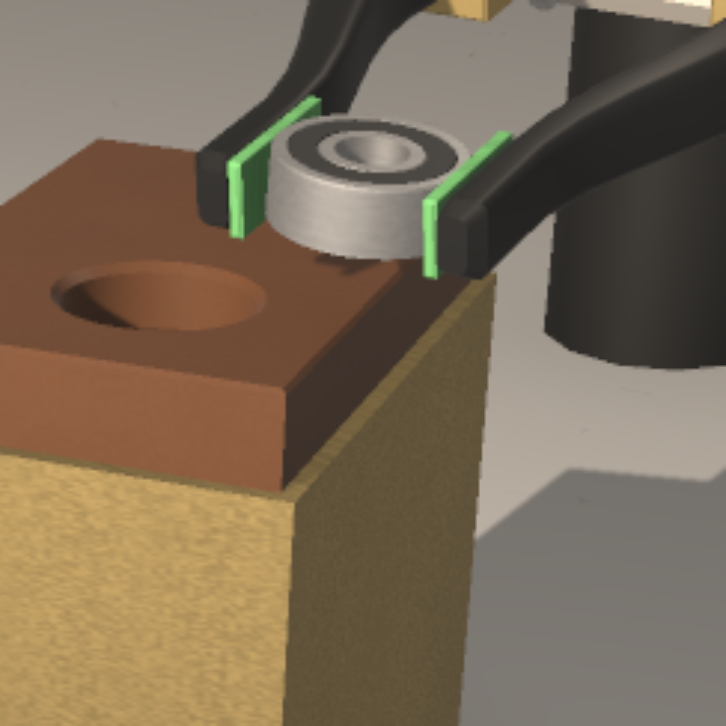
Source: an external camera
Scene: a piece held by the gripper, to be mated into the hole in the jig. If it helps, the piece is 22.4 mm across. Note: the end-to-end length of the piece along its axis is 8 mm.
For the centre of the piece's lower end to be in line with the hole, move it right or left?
left

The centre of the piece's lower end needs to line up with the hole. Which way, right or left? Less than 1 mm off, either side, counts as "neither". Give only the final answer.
left

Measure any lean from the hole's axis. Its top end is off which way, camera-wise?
Toward the camera.

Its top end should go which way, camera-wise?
Away from the camera.

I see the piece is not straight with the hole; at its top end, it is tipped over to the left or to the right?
It is tipped to the right.

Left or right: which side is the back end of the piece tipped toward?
Right

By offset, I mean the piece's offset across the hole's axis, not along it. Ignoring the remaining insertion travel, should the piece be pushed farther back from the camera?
Yes.

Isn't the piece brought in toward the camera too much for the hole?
Yes

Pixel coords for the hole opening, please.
(158, 294)

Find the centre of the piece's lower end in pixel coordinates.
(365, 218)

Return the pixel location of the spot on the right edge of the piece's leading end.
(465, 225)

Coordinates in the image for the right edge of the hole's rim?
(257, 299)

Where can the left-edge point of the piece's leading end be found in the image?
(265, 211)

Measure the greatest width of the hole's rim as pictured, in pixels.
198 px

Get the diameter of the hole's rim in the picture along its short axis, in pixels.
64 px

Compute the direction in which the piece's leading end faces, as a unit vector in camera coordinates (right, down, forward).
[-0.06, 0.84, 0.54]

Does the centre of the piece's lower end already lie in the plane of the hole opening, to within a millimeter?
no

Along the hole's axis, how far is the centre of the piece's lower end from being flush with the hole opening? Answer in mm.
12.2 mm

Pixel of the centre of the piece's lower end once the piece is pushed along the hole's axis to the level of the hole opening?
(358, 322)

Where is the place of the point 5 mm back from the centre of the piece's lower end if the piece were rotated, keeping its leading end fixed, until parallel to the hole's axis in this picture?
(368, 175)

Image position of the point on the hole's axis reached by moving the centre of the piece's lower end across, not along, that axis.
(161, 193)

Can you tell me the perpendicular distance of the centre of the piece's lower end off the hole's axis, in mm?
24.0 mm
